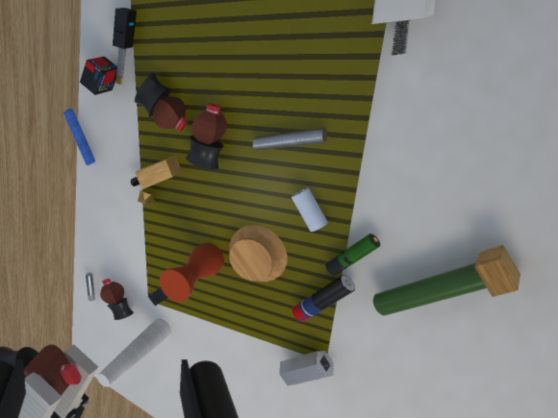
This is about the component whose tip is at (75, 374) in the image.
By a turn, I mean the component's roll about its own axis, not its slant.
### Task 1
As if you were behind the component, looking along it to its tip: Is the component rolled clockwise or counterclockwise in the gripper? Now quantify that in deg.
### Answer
Clockwise, 14°
